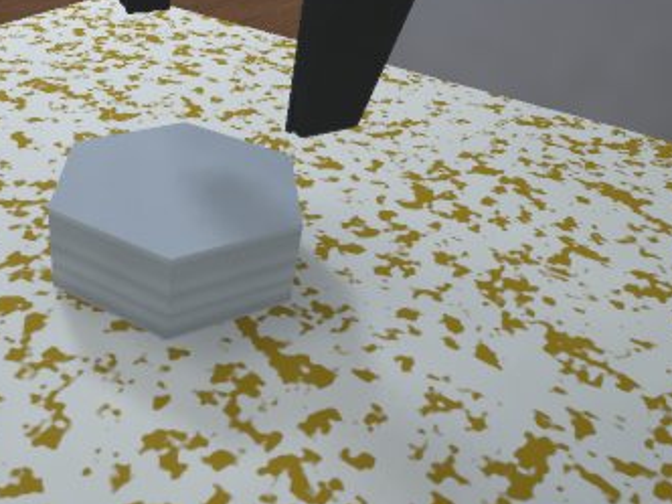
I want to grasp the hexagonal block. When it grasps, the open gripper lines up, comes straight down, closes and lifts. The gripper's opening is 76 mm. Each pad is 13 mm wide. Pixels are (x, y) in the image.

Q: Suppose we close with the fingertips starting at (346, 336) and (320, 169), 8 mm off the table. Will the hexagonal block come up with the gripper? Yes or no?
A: No
